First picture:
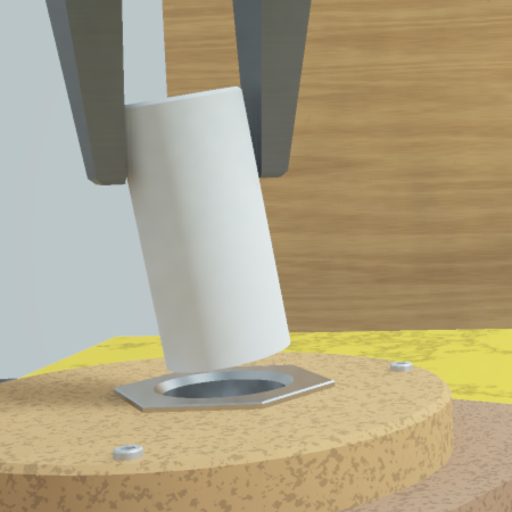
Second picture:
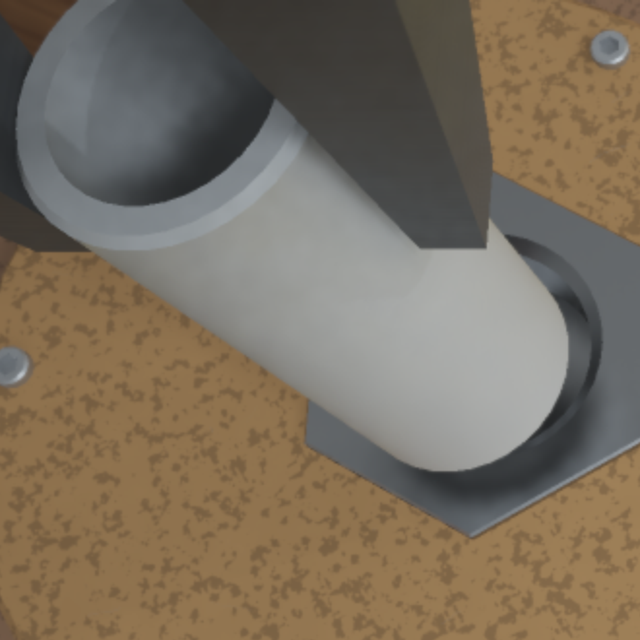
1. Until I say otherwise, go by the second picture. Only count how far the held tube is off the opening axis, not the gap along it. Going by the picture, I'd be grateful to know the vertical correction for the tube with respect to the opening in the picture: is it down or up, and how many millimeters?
Up, 6.3 mm

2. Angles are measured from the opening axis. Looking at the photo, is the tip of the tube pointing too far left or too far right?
It's pointing too far right.

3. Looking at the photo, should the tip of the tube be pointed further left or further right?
It should be pointed further left.
